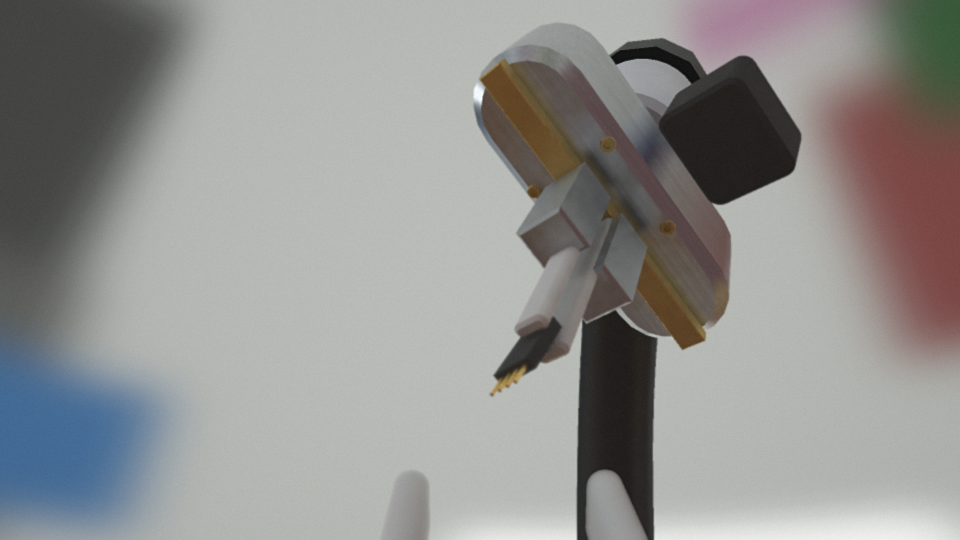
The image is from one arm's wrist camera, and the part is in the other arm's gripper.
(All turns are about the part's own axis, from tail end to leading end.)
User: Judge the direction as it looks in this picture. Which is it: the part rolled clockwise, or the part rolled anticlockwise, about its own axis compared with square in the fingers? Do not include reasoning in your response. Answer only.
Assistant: anticlockwise
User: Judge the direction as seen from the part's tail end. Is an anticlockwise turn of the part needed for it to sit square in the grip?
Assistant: yes
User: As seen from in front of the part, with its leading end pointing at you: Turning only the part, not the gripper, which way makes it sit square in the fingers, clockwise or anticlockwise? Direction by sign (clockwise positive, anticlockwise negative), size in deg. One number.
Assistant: 5
